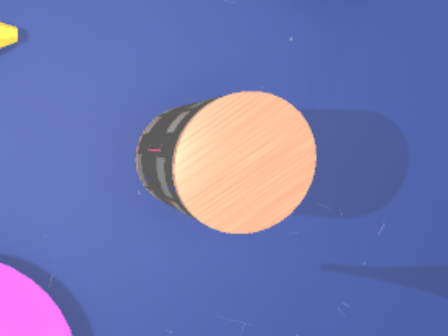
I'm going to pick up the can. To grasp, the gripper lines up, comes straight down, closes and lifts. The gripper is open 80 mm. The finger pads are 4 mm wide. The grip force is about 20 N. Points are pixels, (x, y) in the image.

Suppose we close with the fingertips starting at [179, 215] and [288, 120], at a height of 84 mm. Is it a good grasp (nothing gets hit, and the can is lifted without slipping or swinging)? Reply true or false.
true
